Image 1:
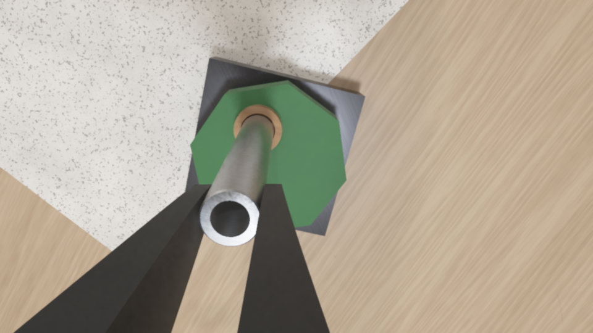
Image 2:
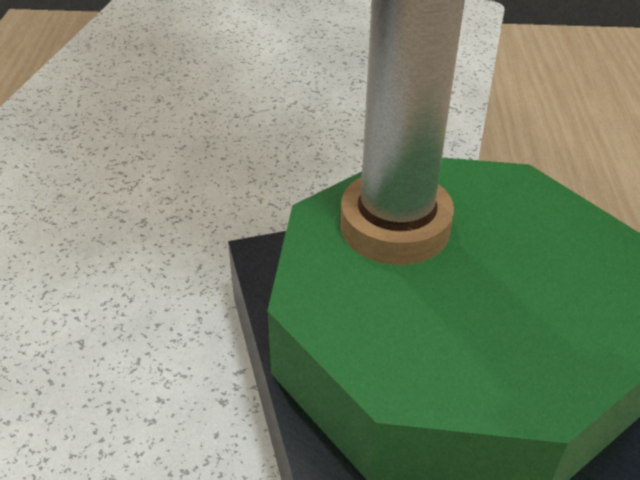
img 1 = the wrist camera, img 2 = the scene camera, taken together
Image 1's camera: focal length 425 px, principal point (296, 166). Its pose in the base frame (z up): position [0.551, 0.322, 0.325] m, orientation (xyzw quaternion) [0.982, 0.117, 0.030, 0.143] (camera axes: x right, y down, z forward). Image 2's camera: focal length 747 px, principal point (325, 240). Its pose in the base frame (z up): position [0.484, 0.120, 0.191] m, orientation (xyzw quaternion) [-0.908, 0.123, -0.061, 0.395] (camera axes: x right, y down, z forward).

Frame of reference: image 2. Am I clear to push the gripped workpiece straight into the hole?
Yes. It's lined up and straight, so push it straight in.
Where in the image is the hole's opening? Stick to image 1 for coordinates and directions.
(257, 130)
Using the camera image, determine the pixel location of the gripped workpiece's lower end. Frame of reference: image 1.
(257, 131)
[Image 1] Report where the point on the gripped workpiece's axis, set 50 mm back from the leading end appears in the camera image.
(251, 151)
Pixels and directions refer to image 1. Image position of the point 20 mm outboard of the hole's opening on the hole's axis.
(255, 137)
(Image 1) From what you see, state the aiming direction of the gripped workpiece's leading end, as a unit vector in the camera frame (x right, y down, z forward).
[-0.02, -0.29, 0.96]
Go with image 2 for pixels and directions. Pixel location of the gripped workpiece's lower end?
(398, 196)
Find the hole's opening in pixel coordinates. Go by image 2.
(397, 204)
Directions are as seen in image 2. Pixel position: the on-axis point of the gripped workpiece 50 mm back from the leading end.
(415, 24)
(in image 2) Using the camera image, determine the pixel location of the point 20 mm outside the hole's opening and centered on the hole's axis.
(403, 144)
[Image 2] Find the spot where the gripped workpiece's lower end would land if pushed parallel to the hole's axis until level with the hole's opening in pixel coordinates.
(397, 204)
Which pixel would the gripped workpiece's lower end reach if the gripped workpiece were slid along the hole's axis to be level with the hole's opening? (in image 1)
(257, 130)
